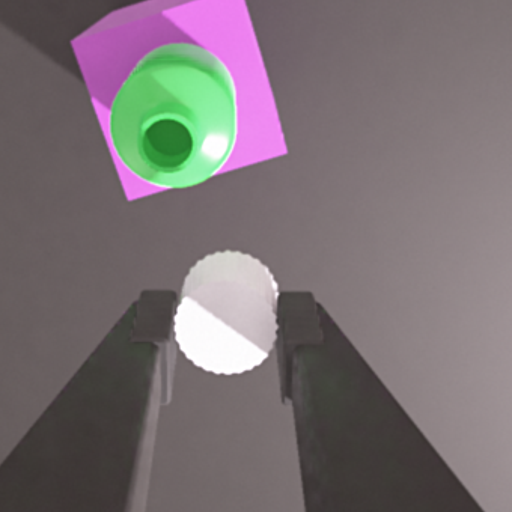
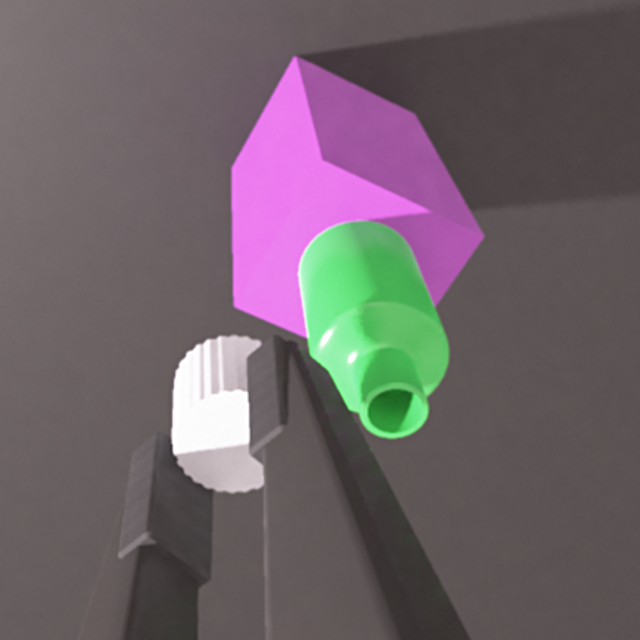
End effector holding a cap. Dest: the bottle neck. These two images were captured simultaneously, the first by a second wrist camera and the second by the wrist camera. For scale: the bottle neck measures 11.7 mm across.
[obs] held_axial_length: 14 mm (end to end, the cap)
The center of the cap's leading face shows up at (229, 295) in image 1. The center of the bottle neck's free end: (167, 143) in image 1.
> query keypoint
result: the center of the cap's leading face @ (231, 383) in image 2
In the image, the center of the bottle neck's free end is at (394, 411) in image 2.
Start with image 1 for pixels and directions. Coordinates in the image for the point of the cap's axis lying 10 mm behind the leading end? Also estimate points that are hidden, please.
(227, 318)
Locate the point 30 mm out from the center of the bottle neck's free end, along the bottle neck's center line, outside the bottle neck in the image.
(154, 190)
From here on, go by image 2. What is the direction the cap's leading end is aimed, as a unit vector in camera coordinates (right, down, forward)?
[-0.04, -0.32, 0.95]
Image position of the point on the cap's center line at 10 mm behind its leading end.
(234, 425)
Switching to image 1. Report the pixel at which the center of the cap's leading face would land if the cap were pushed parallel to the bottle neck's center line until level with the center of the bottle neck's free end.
(229, 281)
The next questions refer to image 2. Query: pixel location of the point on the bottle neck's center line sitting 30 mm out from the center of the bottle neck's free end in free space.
(434, 559)
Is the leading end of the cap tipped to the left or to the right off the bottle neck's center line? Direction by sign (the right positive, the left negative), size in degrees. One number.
-2.1
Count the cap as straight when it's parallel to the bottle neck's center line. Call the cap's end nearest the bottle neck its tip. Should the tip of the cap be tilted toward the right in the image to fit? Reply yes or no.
yes
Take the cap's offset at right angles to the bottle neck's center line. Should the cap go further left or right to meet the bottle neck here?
right
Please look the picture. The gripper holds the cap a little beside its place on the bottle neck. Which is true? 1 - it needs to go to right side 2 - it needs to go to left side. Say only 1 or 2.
1
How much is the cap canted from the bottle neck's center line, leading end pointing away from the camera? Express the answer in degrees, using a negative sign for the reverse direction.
2.1
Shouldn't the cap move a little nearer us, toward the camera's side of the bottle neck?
No
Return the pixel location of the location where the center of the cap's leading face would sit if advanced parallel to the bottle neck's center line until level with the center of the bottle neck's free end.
(231, 358)
